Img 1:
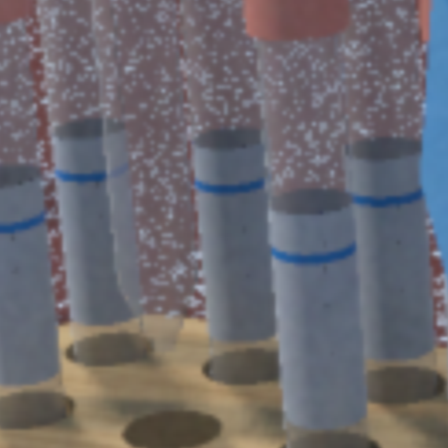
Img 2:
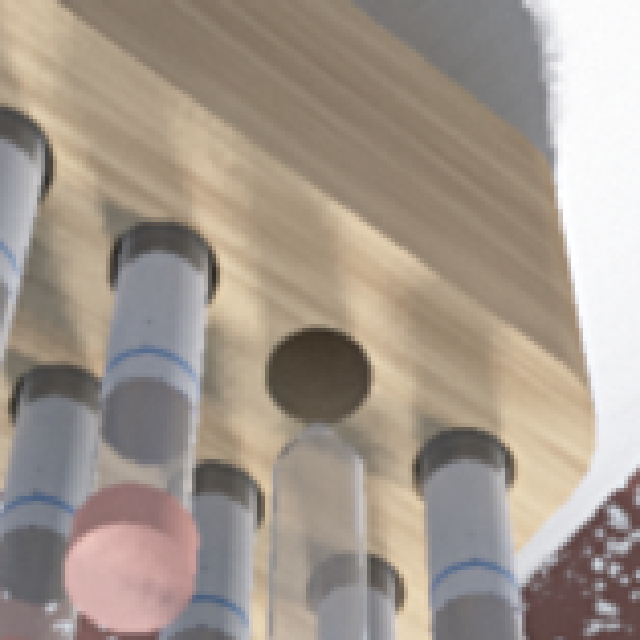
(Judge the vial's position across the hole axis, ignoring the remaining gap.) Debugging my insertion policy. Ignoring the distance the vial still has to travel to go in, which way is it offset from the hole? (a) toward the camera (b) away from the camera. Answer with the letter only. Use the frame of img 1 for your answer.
b
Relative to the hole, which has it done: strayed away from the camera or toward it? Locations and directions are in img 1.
away
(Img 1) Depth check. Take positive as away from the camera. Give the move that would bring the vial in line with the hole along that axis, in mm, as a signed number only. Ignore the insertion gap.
-1
